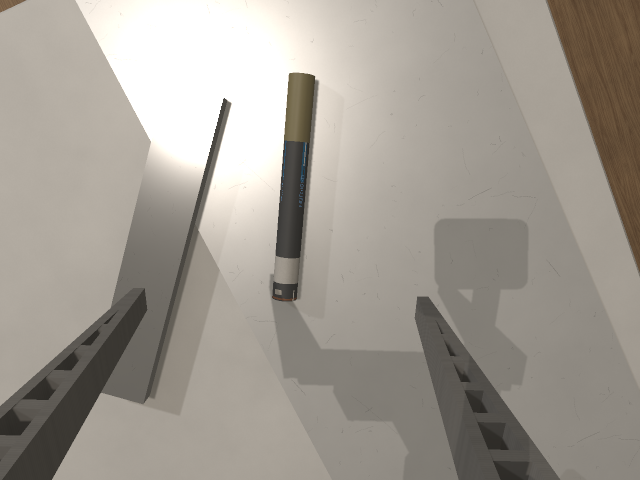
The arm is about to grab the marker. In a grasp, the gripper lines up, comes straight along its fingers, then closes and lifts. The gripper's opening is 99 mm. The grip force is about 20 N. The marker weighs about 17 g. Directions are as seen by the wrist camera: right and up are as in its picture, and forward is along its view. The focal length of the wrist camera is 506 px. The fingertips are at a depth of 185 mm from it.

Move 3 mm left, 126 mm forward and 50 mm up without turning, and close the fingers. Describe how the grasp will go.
It slips out of the fingers as they lift.
